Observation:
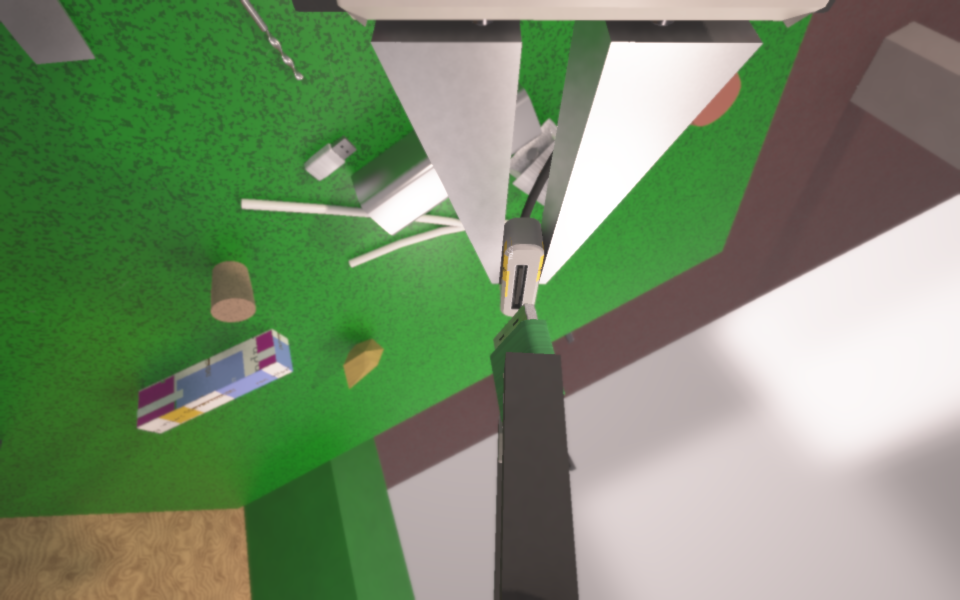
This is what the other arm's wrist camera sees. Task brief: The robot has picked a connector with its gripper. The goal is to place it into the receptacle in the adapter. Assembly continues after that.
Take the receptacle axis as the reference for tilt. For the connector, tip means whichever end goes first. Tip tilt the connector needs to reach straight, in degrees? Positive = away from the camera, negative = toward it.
+7°
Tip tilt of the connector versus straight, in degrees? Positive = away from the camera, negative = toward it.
-7°
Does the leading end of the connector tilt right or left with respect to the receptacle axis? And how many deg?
Left, 8°
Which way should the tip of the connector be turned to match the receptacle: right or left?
Right
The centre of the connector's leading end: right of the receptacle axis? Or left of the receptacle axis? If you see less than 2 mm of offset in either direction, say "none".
Left
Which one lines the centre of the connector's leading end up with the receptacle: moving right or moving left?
Right
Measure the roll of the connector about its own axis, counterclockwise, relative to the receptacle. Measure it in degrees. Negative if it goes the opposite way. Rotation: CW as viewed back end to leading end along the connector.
-20
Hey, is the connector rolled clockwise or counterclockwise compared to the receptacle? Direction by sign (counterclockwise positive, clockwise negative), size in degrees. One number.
-20
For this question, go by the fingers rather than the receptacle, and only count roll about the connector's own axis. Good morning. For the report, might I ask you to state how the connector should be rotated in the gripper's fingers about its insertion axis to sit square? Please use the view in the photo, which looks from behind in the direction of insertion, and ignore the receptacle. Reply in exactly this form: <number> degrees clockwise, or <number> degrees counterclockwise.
19 degrees counterclockwise
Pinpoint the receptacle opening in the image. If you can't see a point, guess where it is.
(518, 288)
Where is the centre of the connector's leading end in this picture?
(511, 322)
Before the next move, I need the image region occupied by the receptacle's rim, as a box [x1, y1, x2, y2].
[510, 264, 528, 309]
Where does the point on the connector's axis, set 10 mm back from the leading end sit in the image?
(516, 345)
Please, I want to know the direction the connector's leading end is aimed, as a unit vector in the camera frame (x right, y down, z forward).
[-0.16, -0.87, 0.48]
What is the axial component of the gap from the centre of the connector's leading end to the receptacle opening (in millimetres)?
17 mm
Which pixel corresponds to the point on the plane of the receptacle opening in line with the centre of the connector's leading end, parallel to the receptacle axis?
(510, 288)
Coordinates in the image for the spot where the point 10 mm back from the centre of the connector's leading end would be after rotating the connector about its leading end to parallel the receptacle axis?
(513, 344)
